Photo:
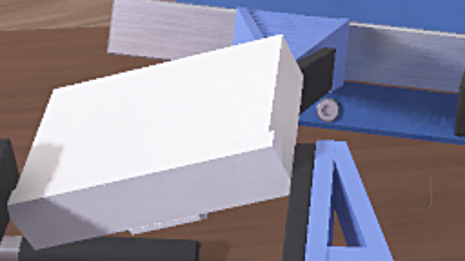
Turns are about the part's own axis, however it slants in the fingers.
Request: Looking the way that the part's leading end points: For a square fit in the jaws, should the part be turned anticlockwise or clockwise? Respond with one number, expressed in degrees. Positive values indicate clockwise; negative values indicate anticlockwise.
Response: +19
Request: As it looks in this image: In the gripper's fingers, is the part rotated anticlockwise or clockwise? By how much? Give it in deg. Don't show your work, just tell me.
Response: anticlockwise, 19°
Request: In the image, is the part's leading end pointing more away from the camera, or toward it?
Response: away
